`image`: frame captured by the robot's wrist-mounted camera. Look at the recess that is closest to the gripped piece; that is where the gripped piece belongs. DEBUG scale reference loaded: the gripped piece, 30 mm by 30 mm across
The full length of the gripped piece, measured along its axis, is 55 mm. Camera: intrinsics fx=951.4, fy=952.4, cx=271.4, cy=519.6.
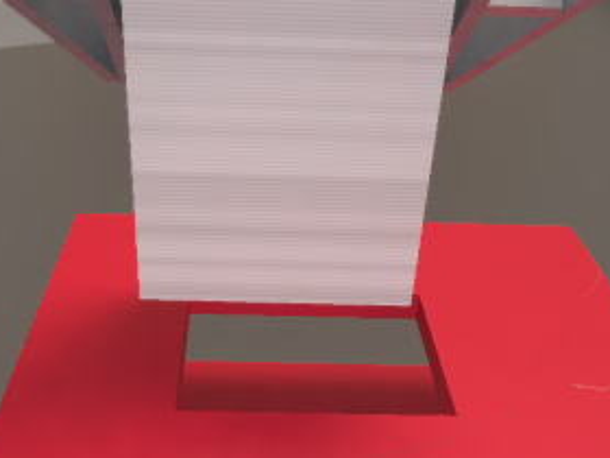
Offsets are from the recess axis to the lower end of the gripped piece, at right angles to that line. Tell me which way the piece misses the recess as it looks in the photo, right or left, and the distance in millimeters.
Left, 5.2 millimeters
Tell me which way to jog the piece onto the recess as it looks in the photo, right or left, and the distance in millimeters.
Right, 5.2 millimeters
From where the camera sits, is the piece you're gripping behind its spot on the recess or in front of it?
Behind
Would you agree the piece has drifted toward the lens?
No
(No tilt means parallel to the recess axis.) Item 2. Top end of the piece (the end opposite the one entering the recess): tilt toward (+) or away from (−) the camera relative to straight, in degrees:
4°
